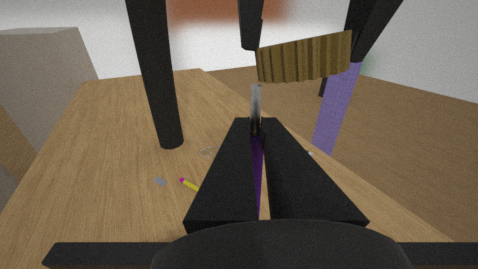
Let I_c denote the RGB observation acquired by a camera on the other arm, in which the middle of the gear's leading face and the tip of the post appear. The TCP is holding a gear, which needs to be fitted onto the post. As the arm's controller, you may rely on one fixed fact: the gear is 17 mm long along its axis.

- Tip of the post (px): (256, 84)
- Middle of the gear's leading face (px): (300, 73)
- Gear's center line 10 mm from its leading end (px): (299, 54)
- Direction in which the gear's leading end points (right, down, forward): [0.18, 0.89, 0.41]
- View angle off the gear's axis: 81°
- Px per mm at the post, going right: 1.8
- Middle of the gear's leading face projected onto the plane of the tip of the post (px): (299, 81)
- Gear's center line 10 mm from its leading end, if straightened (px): (302, 54)
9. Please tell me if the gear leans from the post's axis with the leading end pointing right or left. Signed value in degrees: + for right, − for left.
10
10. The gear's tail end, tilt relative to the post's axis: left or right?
Left
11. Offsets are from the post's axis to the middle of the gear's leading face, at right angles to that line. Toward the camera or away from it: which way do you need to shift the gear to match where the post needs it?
Toward
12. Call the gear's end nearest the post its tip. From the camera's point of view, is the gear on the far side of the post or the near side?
The far side
